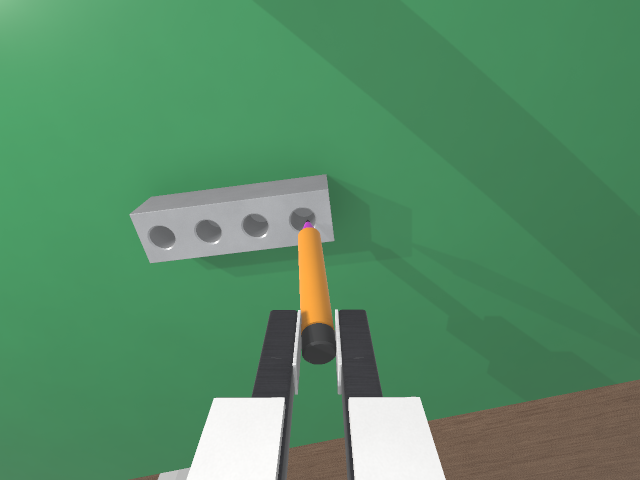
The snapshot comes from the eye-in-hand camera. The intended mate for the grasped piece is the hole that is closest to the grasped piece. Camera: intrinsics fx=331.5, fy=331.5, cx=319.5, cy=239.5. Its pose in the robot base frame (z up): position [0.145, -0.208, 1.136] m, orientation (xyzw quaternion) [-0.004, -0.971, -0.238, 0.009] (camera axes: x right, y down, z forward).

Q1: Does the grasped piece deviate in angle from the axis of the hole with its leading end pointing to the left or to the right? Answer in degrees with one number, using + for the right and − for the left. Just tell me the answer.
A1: -3.4

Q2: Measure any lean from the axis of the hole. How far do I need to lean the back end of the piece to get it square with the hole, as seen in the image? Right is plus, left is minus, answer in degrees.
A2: -3.4°

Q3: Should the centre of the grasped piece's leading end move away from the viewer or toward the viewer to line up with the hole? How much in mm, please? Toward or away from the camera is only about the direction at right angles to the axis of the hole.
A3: 3.1 mm away

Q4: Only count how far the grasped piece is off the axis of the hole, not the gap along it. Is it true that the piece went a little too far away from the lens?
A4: No

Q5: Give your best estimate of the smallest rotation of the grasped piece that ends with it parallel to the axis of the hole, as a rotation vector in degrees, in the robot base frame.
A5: [5, 3, 0]

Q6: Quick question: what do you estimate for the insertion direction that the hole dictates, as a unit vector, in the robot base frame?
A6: [0.00, 0.00, -1.00]

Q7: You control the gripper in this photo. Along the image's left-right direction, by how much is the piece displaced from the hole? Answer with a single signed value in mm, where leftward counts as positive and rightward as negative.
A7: -3.6 mm

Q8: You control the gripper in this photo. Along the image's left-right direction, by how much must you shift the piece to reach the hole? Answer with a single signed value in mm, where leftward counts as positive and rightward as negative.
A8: +3.6 mm

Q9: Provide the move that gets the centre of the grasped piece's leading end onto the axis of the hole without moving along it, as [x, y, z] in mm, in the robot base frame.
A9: [3.8, 2.8, 0.0]

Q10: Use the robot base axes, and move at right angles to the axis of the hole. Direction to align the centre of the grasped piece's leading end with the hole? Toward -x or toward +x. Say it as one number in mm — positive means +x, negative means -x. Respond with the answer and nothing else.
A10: 3.8

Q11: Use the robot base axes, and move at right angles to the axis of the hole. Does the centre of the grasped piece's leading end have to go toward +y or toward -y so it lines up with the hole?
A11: +y

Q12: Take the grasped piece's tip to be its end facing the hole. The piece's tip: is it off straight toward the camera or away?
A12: Toward, by 4.7°.

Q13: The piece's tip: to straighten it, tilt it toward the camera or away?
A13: Away, by 4.7°.

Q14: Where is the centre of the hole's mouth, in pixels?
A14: [303, 220]

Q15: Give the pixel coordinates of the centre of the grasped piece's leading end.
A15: [307, 220]

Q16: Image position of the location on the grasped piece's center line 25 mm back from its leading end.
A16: [309, 237]

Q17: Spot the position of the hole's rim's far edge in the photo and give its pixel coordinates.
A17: [302, 232]

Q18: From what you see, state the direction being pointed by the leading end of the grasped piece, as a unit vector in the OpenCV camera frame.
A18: [-0.07, -0.54, 0.84]

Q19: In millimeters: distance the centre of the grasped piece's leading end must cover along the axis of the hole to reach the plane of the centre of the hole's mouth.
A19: 6.5 mm

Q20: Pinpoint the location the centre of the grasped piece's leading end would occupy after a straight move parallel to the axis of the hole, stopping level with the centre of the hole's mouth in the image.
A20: [307, 217]
